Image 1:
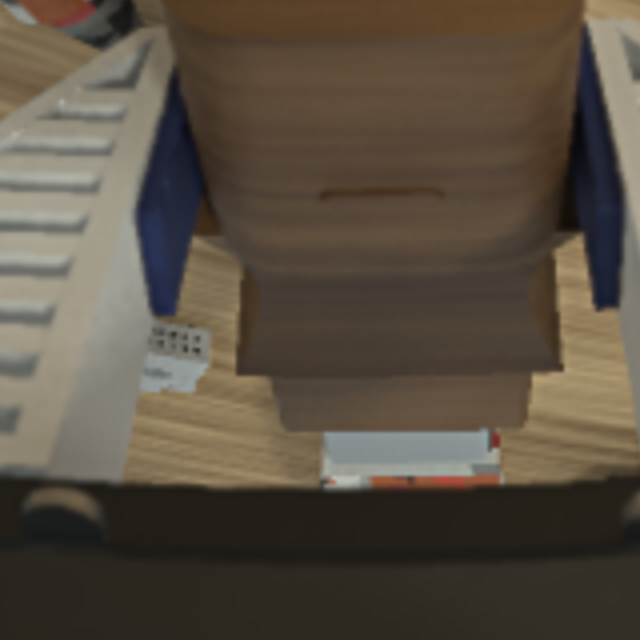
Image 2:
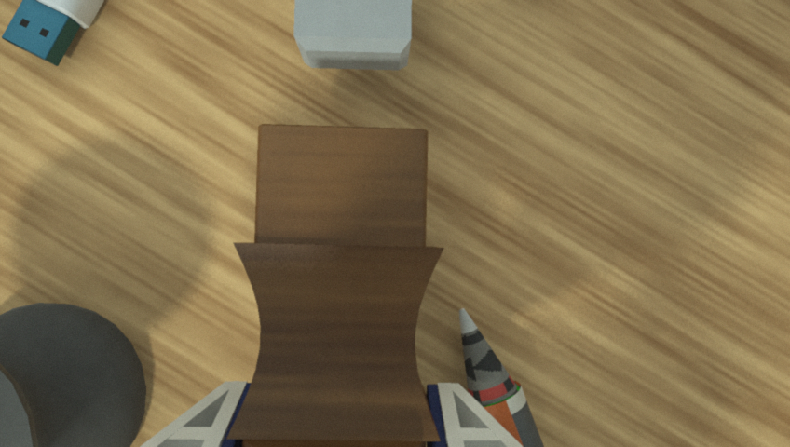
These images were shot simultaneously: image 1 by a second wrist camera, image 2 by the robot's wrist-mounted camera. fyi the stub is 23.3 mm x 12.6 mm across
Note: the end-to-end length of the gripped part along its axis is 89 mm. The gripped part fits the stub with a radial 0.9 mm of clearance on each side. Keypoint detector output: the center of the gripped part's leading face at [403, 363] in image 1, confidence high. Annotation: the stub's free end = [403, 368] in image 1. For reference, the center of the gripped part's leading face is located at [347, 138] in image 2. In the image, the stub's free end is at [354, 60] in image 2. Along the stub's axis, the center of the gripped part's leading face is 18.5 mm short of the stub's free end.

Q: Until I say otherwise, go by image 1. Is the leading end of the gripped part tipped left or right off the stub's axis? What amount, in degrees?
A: 1 degree left
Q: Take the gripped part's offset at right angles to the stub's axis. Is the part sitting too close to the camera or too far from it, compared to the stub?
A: Too close
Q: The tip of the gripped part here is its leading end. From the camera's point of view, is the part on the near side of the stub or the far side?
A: The near side.
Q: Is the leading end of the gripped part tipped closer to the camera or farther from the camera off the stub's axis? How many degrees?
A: 2 degrees closer
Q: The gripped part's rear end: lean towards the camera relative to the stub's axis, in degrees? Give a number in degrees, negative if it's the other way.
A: -2
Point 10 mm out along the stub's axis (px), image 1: [400, 341]
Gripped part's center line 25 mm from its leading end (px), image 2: [343, 266]
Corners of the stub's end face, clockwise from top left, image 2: [305, 50], [400, 53], [398, 70], [311, 68]
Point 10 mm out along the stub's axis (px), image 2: [353, 107]
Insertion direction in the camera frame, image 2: [0.01, -1.00, 0.06]
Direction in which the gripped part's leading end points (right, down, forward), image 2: [0.02, -1.00, 0.03]
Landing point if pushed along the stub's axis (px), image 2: [349, 46]
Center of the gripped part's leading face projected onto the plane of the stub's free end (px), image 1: [408, 411]
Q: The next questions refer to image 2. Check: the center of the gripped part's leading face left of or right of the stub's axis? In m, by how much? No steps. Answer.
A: 0.001 m left
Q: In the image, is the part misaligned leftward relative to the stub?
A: Yes
